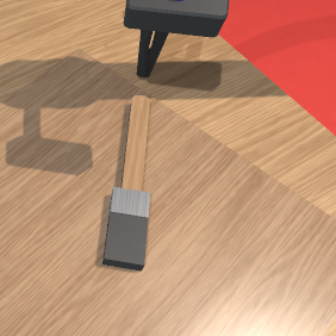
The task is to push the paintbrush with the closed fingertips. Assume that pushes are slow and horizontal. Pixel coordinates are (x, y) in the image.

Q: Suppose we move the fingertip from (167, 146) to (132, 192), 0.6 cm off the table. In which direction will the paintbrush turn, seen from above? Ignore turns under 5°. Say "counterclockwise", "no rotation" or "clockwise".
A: no rotation
